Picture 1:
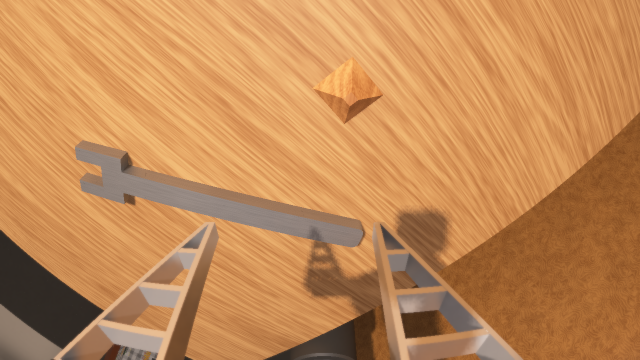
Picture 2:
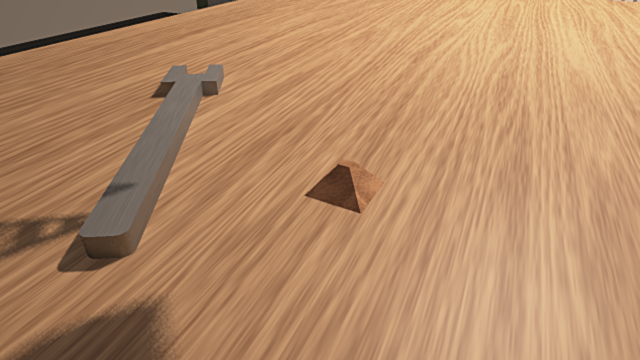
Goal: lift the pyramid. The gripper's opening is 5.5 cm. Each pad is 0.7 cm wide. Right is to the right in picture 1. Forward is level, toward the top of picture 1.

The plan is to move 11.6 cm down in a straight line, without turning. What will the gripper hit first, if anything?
The pyramid
